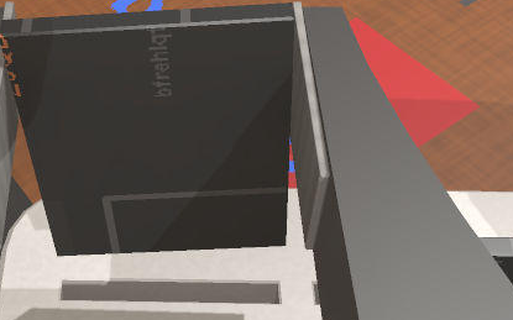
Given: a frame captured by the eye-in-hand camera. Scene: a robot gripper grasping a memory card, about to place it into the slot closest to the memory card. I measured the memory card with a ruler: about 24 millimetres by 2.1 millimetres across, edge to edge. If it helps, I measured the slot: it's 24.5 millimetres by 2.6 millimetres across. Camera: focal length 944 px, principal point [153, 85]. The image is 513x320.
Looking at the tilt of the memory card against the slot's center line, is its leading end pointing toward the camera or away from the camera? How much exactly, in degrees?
Away, 0.4°
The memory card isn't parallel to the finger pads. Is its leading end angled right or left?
Right
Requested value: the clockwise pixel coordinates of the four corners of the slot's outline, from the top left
[62, 278], [278, 282], [279, 302], [60, 298]
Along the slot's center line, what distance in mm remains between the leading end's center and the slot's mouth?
9.1 mm
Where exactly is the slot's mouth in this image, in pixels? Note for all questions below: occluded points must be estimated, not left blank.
[169, 290]
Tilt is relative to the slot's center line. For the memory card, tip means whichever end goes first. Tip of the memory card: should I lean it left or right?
Left.
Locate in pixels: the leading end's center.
[170, 243]
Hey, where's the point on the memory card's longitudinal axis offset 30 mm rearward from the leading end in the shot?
[147, 36]
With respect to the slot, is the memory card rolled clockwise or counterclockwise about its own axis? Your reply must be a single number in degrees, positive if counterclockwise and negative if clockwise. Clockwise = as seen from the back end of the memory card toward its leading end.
1.1
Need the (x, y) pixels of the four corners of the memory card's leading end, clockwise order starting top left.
[58, 240], [284, 230], [286, 247], [57, 257]
